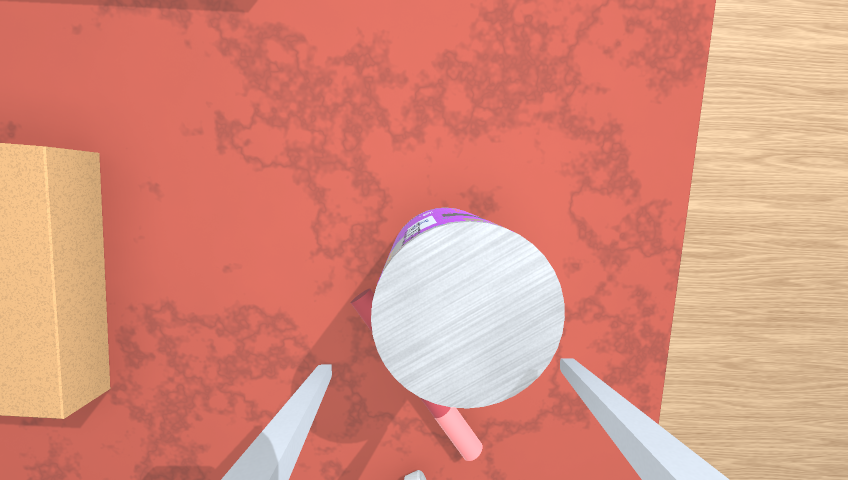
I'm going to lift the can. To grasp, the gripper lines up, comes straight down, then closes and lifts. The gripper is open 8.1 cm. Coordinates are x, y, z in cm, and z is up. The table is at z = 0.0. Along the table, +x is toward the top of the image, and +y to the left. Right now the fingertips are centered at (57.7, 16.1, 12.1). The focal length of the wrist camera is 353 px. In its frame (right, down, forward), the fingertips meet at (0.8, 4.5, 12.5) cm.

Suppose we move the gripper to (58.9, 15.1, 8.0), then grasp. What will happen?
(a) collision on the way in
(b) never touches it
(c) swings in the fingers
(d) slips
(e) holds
e
